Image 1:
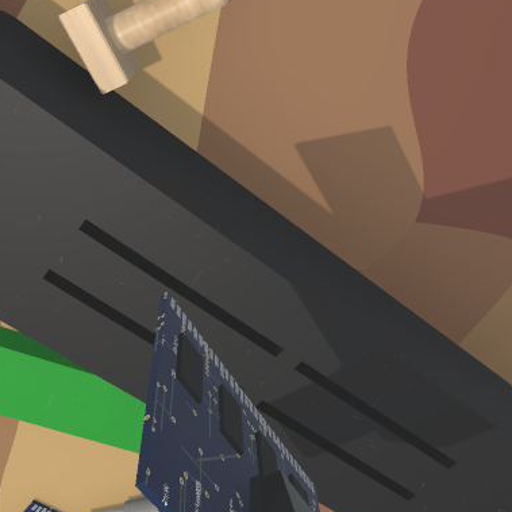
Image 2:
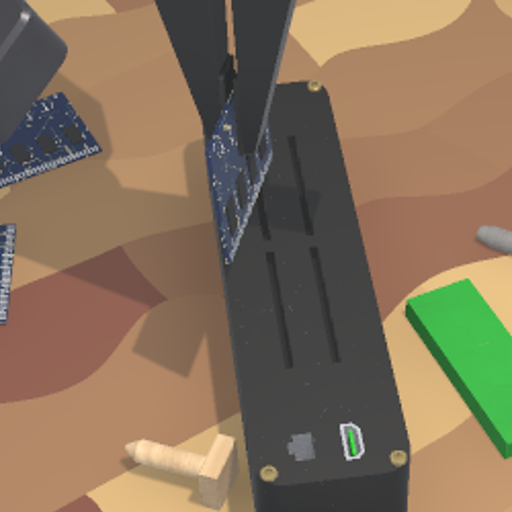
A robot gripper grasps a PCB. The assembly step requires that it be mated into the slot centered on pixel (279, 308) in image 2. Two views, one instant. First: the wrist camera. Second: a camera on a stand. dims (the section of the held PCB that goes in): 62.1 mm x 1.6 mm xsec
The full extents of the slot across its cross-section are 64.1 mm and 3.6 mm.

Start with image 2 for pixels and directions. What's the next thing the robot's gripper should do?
Tilt the PCB's tail end 4.3 degrees to the right, pivoting on its leading end. Turn it 21.5 degrees anticlockwise, as seen from its tail end. Move the PCB 0.009 m to the right and 0.014 m toward the viewer. Then slide it straight in.
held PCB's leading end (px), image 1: (245, 399)
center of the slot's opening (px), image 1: (186, 292)
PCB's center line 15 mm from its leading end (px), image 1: (249, 446)
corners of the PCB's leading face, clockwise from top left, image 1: (163, 298), (170, 294), (312, 483), (307, 485)
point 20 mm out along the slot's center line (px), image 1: (178, 334)
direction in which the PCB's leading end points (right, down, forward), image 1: [-0.09, -0.46, 0.88]
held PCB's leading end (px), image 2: (250, 208)
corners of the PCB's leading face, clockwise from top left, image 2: (268, 156), (272, 157), (231, 263), (227, 262)
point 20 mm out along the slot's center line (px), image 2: (277, 271)
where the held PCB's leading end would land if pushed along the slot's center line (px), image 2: (255, 283)
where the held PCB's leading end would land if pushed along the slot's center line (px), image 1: (248, 302)
